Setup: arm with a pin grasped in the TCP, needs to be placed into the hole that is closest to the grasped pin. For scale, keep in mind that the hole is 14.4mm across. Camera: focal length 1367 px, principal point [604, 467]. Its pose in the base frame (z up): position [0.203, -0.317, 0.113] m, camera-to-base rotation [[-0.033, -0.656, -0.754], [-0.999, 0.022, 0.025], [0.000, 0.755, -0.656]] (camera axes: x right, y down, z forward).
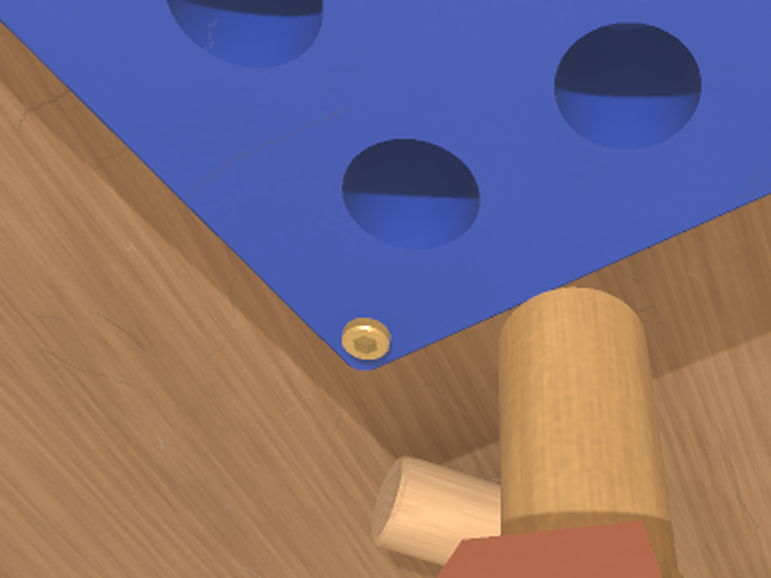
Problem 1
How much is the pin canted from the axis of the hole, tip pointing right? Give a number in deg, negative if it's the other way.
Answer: -4
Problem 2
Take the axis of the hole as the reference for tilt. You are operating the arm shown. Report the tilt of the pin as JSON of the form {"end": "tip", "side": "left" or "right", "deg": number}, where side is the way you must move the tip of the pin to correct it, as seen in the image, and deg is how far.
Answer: {"end": "tip", "side": "right", "deg": 4}
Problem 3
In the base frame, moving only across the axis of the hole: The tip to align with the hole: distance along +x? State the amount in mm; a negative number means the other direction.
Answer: 3.8
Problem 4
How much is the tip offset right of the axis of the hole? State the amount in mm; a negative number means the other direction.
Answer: -5.0
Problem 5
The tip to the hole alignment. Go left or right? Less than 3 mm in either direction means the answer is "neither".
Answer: right
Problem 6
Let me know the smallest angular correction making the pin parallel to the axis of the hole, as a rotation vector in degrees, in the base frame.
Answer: [-4, -5, 0]
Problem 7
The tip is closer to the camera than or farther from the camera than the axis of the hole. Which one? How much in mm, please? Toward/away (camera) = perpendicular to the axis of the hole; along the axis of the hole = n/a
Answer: farther, 3.9 mm
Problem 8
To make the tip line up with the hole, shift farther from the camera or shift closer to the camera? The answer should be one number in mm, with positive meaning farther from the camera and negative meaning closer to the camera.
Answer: -3.9
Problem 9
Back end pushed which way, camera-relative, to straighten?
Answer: Away from the camera.
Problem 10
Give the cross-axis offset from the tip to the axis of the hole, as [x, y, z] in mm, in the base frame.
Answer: [3.8, -5.1, 0.0]
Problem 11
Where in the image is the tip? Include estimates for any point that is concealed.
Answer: [572, 347]
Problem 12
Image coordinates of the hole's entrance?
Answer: [627, 88]
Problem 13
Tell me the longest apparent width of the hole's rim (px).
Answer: 147 px
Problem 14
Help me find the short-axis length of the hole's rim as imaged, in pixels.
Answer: 127 px
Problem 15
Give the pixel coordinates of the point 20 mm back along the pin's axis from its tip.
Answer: [585, 518]
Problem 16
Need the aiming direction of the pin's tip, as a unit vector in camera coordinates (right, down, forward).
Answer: [-0.07, -0.70, 0.71]
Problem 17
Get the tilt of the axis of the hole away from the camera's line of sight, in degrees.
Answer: 34 degrees
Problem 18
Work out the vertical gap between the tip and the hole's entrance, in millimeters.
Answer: 32.1 mm
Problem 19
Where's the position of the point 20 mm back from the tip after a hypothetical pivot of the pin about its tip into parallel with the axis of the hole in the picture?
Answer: [568, 533]
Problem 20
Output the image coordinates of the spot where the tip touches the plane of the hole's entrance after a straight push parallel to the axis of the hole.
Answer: [577, 122]
